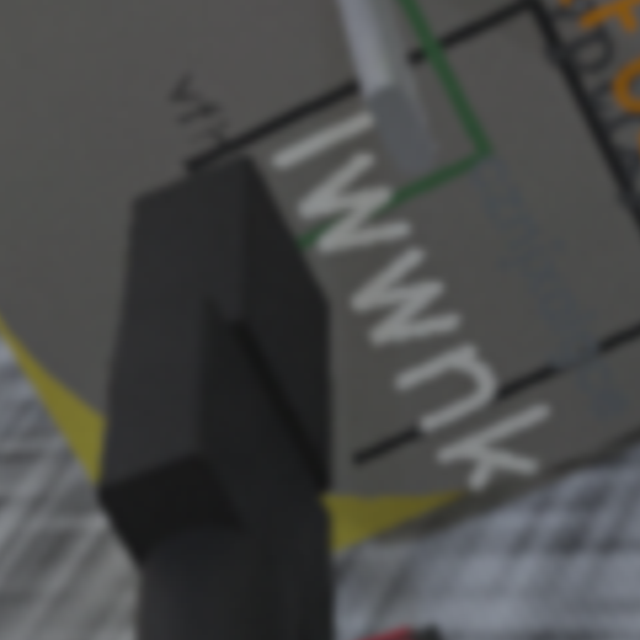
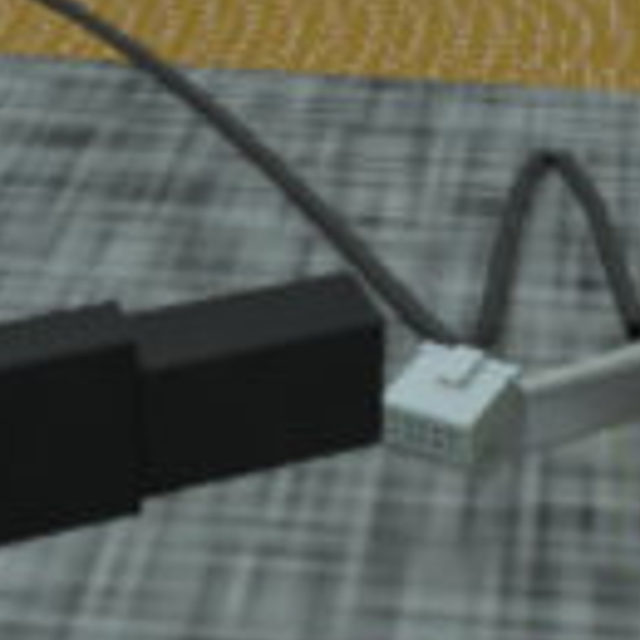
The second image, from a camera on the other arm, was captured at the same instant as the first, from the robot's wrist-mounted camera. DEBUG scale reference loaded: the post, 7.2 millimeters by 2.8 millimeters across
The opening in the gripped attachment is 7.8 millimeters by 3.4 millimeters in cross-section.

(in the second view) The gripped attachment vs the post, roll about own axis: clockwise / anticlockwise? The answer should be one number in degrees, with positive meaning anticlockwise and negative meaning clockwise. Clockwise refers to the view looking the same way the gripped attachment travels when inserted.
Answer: -1
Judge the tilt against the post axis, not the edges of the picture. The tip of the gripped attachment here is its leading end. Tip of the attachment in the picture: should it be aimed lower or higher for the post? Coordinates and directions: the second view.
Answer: higher
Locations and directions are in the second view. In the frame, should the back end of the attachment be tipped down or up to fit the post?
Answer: down
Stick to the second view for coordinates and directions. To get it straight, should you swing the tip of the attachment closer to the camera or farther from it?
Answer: farther
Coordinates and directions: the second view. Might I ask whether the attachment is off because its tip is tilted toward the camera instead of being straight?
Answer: Yes
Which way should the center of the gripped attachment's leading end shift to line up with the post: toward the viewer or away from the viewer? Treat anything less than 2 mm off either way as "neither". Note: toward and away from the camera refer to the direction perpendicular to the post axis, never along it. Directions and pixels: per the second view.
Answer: toward
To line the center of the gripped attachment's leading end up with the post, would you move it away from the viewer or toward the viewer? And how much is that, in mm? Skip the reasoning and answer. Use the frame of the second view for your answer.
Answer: toward, 10 mm
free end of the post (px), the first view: (401, 130)
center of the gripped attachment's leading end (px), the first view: (232, 253)
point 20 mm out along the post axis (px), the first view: (441, 269)
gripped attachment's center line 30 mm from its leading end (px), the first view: (221, 519)
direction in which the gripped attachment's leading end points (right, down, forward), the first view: [0.04, -0.46, 0.89]
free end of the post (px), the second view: (516, 419)
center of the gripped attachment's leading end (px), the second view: (366, 356)
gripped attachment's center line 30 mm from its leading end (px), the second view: (20, 431)
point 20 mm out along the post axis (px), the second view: (298, 487)
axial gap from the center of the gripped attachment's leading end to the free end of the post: 7 mm
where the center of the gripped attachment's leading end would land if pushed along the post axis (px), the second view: (440, 335)
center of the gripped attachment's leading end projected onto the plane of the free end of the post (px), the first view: (224, 203)
